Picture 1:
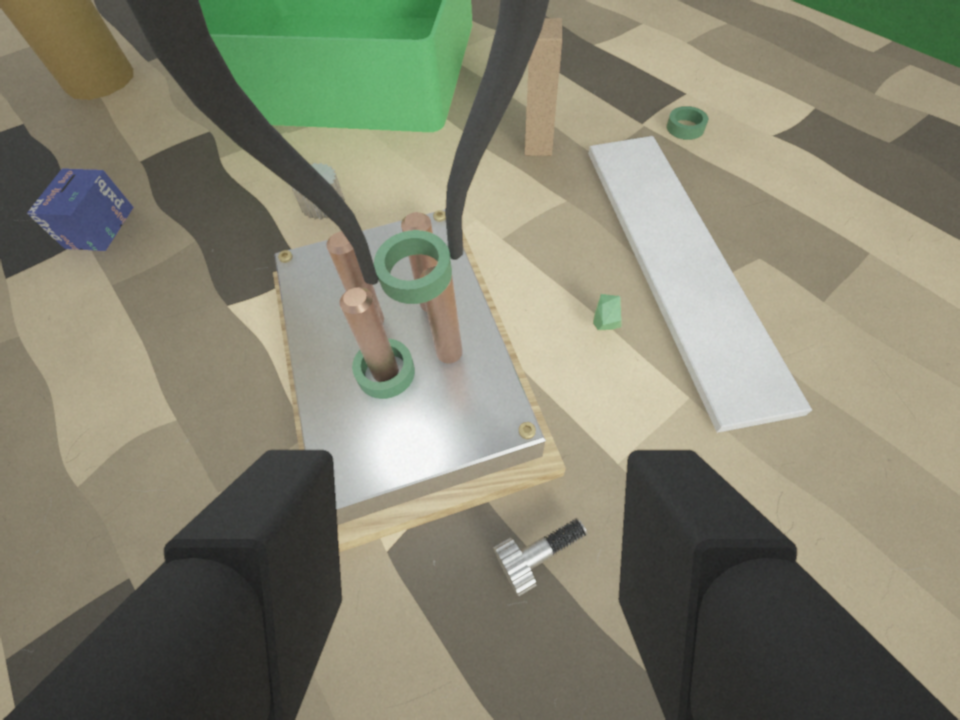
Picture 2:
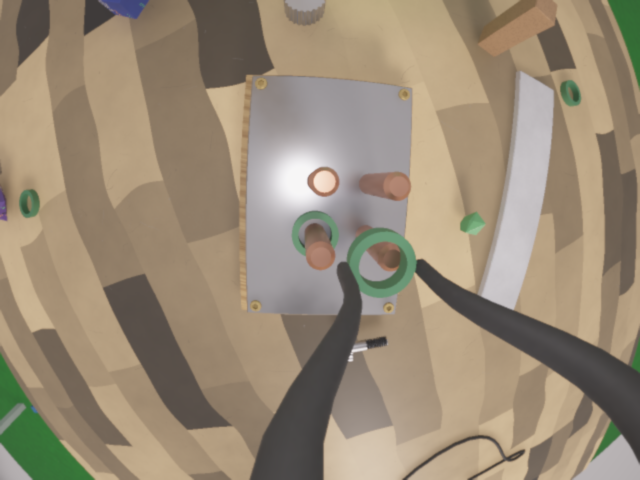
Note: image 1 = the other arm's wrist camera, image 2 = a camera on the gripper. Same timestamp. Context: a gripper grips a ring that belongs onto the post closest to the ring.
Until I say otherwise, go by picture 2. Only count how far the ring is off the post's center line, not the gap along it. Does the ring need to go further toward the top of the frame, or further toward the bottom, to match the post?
Further toward the bottom
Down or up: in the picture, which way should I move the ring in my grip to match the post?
down
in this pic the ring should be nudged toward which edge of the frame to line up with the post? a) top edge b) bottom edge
b
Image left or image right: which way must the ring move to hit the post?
Image right
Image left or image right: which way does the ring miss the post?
Image left
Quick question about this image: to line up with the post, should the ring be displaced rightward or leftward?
It should be displaced rightward.
